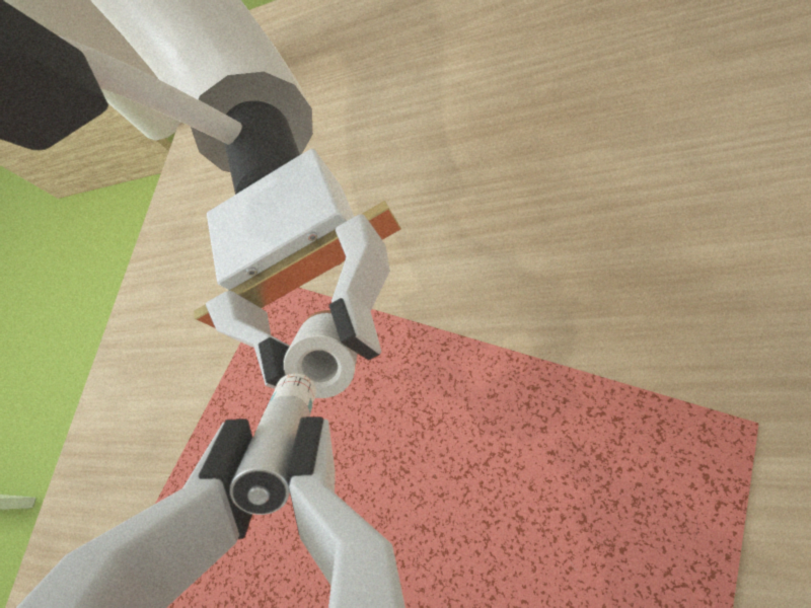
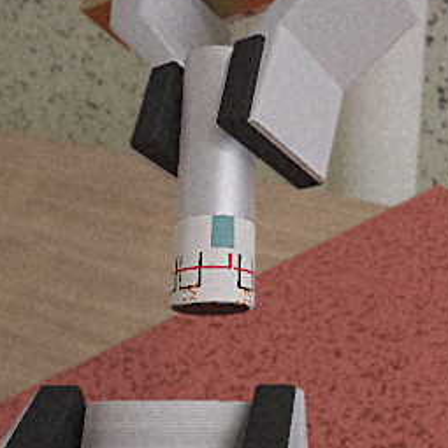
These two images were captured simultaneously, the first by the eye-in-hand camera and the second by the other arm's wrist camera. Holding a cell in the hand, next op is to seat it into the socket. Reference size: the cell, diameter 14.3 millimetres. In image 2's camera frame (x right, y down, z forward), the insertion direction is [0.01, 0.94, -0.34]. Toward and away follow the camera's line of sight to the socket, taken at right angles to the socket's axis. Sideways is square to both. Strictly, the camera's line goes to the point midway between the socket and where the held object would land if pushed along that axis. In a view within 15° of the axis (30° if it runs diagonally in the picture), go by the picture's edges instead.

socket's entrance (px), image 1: [319, 368]
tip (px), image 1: [296, 390]
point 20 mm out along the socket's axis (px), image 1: [309, 394]
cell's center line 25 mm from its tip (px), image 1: [281, 431]
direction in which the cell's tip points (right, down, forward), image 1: [-0.08, -0.30, 0.95]
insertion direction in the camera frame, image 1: [-0.04, -0.32, 0.95]
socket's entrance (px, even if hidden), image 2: [176, 404]
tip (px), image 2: [212, 309]
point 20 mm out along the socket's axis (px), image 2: [187, 289]
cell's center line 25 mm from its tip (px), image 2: [217, 178]
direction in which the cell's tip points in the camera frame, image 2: [0.05, 0.94, -0.34]
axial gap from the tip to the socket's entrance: 15.9 mm
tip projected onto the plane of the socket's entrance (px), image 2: [204, 403]
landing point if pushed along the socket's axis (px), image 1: [305, 369]
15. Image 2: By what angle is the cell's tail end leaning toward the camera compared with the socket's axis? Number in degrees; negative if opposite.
-1
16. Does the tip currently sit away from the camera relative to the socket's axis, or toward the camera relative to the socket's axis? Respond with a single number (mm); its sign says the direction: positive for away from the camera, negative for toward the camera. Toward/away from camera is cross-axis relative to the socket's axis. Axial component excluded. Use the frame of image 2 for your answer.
-3.4
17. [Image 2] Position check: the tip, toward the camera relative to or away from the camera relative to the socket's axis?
toward
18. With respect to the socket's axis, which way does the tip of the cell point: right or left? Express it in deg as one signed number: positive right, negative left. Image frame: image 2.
2
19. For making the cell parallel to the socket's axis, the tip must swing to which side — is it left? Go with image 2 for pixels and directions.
yes
